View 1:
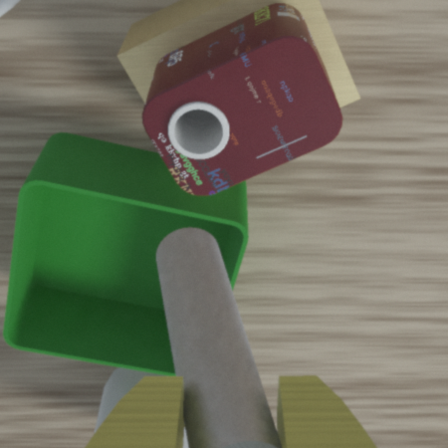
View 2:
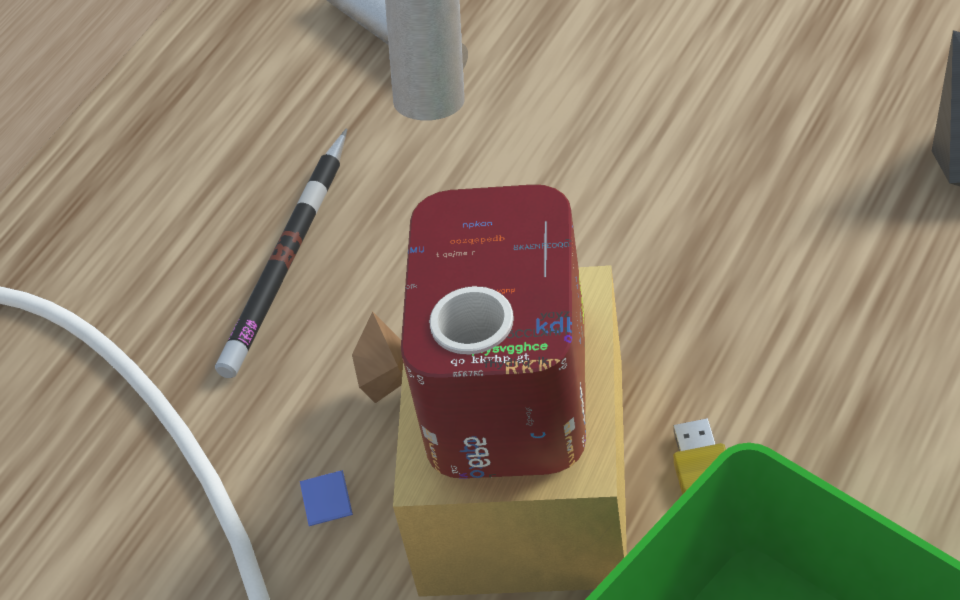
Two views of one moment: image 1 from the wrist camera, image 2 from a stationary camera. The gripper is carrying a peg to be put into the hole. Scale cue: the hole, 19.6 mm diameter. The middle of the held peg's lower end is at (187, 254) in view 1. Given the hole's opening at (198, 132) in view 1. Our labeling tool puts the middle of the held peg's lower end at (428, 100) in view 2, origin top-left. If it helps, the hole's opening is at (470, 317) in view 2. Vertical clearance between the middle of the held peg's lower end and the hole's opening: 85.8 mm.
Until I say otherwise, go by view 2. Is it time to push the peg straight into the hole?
Not yet. Swing the peg's rear end 6° to the left and 9° toward the viewer, pivoting on its tip. Then push it straight in.
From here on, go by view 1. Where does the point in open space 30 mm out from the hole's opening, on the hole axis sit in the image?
(195, 166)
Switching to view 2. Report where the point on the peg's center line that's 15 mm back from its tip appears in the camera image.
(425, 49)
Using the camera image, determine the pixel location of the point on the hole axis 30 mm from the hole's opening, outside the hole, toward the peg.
(457, 248)
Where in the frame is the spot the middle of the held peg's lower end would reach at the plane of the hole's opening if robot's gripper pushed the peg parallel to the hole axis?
(471, 316)
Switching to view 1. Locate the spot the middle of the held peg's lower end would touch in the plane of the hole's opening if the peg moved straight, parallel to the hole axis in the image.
(199, 132)
